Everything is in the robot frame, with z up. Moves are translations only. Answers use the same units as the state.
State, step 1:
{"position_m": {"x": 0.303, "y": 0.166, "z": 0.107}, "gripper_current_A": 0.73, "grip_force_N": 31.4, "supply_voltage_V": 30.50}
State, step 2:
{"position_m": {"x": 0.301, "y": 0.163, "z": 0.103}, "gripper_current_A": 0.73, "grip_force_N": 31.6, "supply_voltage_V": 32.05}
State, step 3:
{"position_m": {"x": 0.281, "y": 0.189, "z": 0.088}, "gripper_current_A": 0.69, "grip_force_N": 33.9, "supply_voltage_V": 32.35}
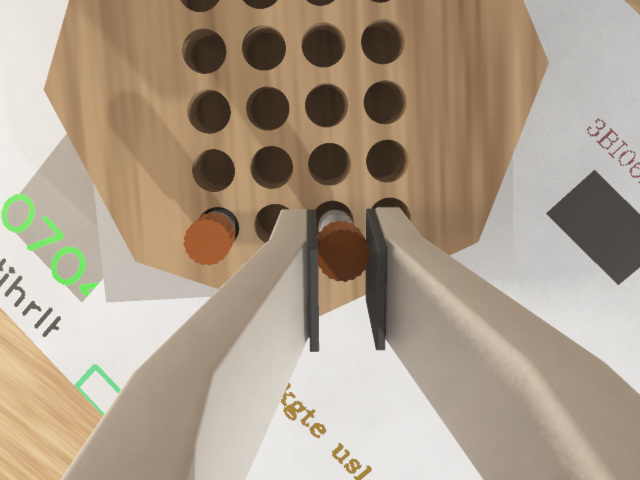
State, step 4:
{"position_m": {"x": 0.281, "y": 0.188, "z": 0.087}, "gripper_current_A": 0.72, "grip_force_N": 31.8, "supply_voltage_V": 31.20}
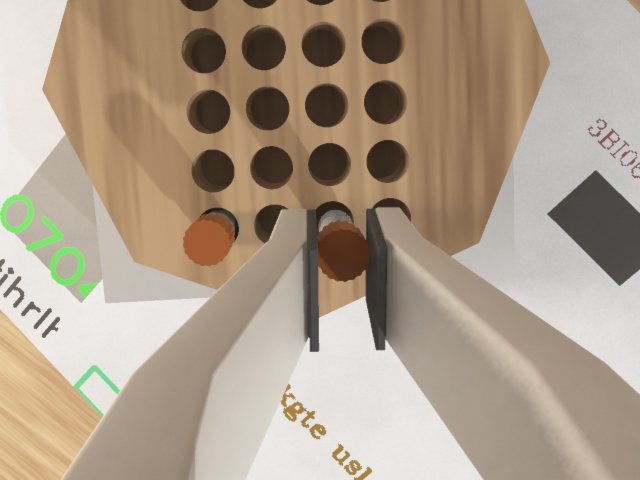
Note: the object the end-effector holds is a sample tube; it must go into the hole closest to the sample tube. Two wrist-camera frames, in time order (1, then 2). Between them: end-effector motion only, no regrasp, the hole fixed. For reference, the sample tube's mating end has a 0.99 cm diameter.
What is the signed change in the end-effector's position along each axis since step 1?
{"x": -0.022, "y": 0.022, "z": -0.020}

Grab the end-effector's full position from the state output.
{"x": 0.281, "y": 0.188, "z": 0.087}
